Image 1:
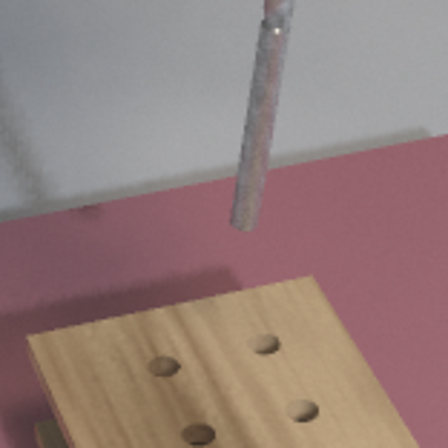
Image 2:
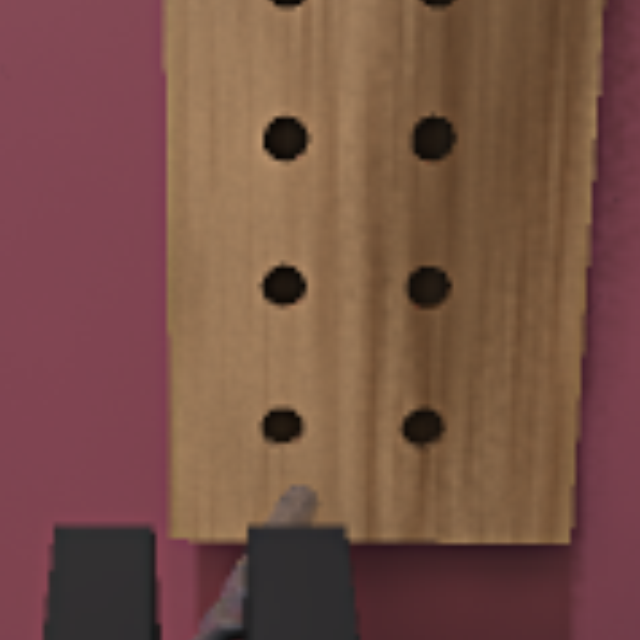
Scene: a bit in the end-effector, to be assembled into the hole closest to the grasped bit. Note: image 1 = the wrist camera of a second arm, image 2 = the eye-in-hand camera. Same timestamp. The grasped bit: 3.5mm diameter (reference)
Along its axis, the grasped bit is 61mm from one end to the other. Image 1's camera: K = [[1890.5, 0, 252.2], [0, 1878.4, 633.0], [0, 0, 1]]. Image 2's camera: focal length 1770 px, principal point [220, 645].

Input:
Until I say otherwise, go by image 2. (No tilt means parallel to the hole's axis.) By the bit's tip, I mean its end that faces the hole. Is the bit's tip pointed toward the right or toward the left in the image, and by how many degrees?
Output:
Toward the right, 8°
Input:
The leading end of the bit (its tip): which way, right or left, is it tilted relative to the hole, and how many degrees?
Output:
Right, 8°
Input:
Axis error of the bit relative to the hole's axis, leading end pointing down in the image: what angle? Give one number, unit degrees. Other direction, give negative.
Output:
0
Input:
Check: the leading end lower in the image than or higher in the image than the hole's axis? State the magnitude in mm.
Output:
lower, 4 mm
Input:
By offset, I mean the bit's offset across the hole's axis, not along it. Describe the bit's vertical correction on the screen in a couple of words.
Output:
Move it up
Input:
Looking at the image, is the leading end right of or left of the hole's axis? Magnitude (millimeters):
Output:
right, 2 mm
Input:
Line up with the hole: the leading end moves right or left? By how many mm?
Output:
left, 2 mm
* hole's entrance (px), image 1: [264, 344]
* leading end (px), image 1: [243, 225]
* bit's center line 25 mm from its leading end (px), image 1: [273, 42]
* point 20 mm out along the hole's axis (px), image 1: [267, 217]
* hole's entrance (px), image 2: [282, 428]
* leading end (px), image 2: [300, 502]
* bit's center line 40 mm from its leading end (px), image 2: [220, 637]
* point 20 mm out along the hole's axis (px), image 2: [279, 471]
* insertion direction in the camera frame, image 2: [0.05, -0.31, 0.95]
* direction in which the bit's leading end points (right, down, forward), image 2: [0.18, -0.31, 0.93]
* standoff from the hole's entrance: 17 mm
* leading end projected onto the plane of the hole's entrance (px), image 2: [300, 464]
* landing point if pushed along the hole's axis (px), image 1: [241, 330]
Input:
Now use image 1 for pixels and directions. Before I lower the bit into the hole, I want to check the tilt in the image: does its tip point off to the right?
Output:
No
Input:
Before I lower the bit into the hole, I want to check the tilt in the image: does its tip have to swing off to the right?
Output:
Yes
